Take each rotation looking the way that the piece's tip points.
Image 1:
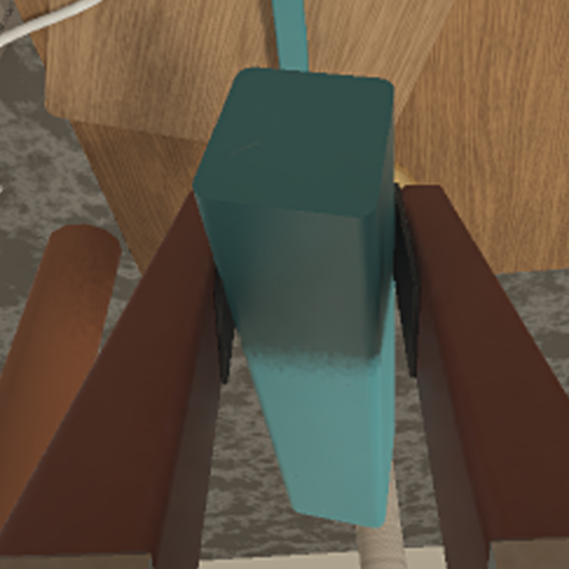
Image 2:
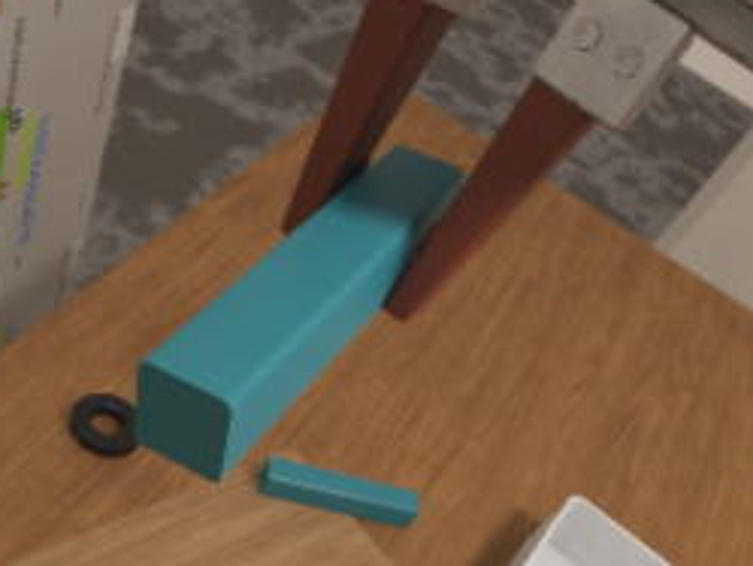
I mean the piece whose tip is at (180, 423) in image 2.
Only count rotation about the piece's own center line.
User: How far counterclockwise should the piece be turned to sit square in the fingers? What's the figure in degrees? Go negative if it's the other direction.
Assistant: 12.2

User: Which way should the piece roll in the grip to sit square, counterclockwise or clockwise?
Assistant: Counterclockwise
